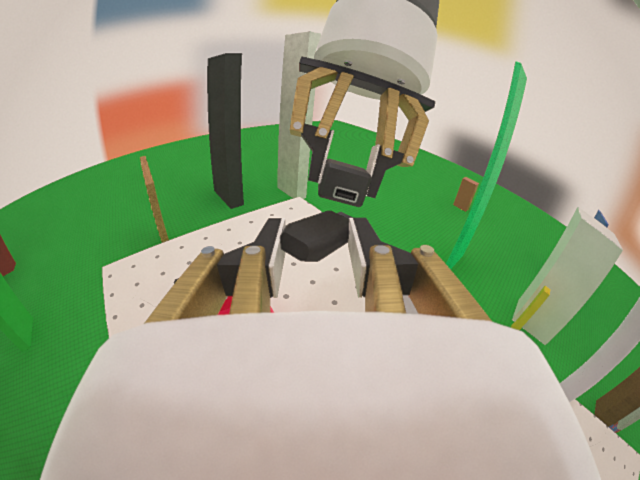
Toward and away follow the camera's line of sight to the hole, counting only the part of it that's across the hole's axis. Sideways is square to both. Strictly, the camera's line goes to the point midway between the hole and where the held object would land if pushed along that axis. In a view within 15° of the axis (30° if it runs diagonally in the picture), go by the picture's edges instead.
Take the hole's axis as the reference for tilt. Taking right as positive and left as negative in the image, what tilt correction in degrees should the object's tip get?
-25°

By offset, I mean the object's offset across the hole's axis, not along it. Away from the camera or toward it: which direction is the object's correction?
Toward the camera.

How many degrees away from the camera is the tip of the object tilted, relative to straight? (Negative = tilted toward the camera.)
20°

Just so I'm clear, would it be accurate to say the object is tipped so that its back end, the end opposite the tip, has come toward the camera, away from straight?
Yes

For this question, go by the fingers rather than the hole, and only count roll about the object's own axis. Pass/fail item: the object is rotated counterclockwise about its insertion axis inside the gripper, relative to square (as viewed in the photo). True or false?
False

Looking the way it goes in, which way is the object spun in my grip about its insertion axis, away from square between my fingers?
Clockwise

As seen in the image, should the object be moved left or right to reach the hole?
Right

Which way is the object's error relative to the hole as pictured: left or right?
Left
